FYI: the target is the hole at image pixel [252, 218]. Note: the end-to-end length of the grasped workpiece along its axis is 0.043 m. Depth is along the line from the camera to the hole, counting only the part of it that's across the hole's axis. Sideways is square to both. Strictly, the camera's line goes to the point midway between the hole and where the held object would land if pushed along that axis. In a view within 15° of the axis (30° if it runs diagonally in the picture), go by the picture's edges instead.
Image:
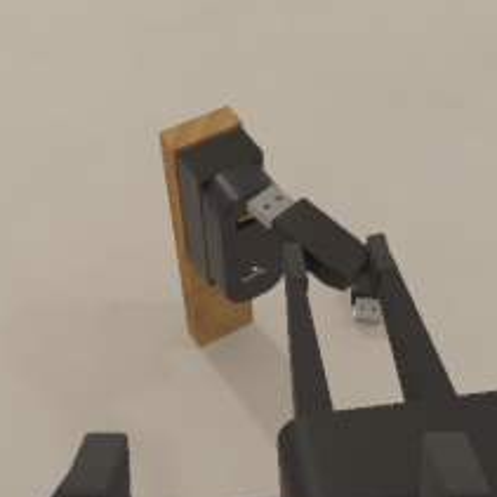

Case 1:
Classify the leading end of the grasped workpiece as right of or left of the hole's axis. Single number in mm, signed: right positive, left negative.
6.6
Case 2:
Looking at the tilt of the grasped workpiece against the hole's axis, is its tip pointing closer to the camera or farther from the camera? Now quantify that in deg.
Closer, 9°
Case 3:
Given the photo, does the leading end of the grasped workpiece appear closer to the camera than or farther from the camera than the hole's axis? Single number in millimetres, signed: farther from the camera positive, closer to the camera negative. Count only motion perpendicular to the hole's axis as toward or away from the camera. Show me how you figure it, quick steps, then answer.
Tip at (260, 197), hole at (252, 218)
Gap along the axis ≈ 4.1 mm
Pushed straight in, it lands at (254, 189)
Its miss has a component of 21.5 px closer to the camera
Scale that way ≈ 1.82 px/mm
Offset = 21.5 / 1.82 = 11.8 mm
=> -11.8
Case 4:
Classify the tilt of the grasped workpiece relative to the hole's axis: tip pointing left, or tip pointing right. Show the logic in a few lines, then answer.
Tip at (260, 197)
30 mm back along its center line: (327, 250)
If it were straight, that would be at (309, 257)
The difference has a component of 18.1 px right
At about 3.23 px/mm, that's 18.1 / 3.23 = 5.6 mm
Its tail end leans asin(5.6 / 30) = 11° that way, so its tip points left
=> Left
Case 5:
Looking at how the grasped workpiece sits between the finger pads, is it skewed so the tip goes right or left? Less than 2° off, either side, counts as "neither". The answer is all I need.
Left
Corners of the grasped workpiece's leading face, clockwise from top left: (247, 202), (273, 183), (273, 192), (246, 211)
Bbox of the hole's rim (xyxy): [235, 206, 268, 231]
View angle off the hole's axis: 53°
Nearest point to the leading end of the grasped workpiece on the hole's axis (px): (258, 226)
